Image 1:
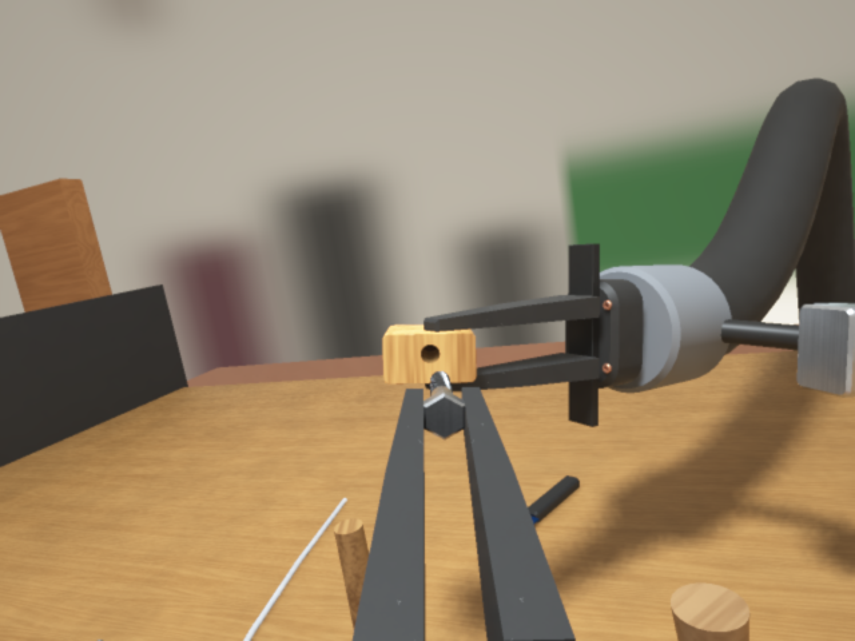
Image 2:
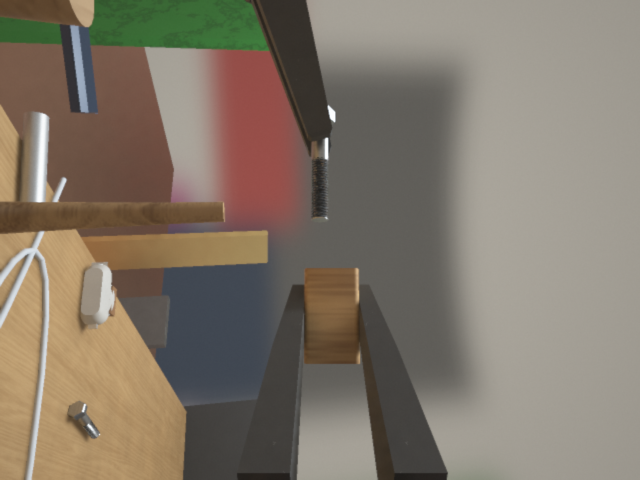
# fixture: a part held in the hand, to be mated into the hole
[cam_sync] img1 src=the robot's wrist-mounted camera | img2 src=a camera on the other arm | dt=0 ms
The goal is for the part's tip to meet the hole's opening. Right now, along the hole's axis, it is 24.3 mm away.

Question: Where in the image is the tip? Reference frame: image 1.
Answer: (439, 380)
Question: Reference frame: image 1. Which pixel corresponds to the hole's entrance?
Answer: (430, 353)
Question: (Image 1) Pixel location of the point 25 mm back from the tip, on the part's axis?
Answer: (441, 394)
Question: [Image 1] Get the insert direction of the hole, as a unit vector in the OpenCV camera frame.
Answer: [0.00, -0.10, 1.00]
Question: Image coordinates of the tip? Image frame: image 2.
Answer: (319, 220)
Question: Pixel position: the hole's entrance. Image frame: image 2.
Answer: (335, 274)
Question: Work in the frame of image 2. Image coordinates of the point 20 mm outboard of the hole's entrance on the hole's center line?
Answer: (334, 231)
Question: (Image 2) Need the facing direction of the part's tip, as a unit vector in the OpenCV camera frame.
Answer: [0.00, 0.97, -0.22]
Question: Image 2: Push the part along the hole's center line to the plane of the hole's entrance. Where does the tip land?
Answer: (319, 273)
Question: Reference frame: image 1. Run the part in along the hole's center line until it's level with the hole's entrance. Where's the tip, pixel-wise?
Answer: (438, 369)
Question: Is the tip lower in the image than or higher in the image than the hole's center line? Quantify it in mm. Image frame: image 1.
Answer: 6.7 mm lower
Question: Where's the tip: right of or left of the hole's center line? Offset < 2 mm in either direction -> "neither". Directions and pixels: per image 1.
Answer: right
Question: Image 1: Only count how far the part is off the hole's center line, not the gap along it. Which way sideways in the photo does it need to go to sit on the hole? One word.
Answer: left
